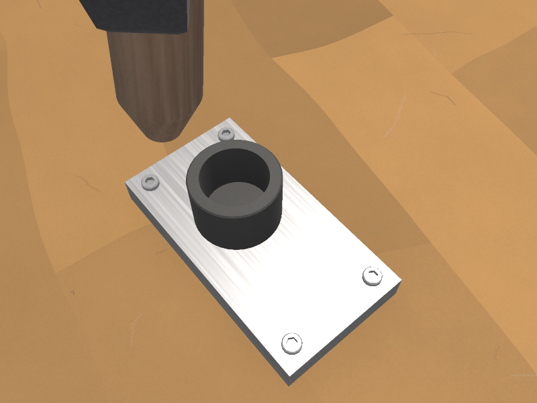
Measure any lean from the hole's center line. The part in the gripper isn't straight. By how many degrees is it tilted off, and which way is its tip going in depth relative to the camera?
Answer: 4°, tip toward the camera

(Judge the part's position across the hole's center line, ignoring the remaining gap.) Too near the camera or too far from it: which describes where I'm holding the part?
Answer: Too near the camera.

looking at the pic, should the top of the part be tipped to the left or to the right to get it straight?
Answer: left

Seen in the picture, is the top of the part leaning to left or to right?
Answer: right

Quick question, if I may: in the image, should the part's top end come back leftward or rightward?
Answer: It should come back 7° leftward.

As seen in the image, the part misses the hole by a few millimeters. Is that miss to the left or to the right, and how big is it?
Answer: To the left, 14.5 mm

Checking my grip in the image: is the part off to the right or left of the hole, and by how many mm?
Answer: Left, 14.5 mm

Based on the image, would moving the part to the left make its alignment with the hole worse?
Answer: Yes
